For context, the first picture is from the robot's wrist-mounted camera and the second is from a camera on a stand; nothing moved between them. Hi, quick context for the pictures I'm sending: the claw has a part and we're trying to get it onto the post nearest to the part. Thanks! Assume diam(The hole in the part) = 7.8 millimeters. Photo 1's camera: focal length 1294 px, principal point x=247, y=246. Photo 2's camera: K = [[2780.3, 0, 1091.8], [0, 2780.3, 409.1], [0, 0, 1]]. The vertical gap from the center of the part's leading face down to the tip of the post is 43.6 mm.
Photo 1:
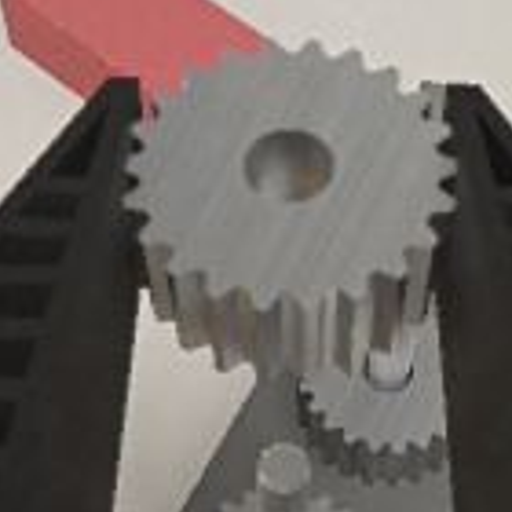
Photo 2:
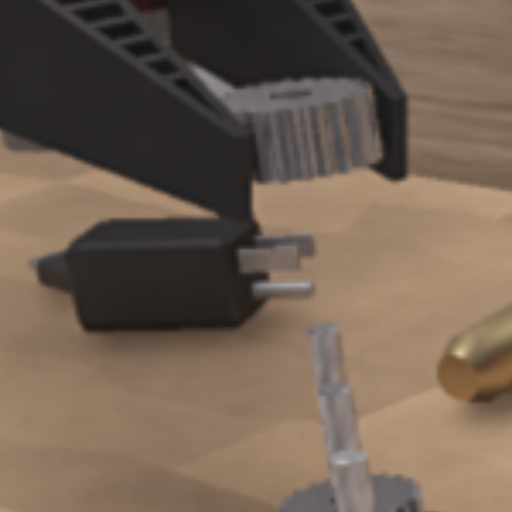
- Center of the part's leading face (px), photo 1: x=290, y=248
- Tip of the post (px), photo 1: x=283, y=466
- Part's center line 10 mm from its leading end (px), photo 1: x=289, y=185
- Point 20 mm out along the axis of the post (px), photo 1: x=285, y=387
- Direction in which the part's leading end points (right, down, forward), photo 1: [0.04, 0.54, 0.84]
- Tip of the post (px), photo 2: x=334, y=387
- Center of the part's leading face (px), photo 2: x=301, y=164
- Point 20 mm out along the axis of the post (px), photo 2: x=317, y=286
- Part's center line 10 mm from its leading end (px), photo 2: x=293, y=111
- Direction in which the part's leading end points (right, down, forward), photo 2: [0.06, 0.95, 0.32]
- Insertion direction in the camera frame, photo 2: [0.06, 0.93, 0.35]
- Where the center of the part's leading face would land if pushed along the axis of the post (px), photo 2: x=338, y=389
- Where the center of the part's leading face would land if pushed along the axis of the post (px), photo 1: x=285, y=452

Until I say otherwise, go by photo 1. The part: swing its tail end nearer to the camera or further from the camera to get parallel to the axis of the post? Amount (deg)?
Further, 2°

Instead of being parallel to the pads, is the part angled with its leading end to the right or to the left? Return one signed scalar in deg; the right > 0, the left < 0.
1

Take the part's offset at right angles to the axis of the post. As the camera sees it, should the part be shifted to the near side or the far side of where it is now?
the near side

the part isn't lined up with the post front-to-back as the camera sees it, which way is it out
back, away from the camera
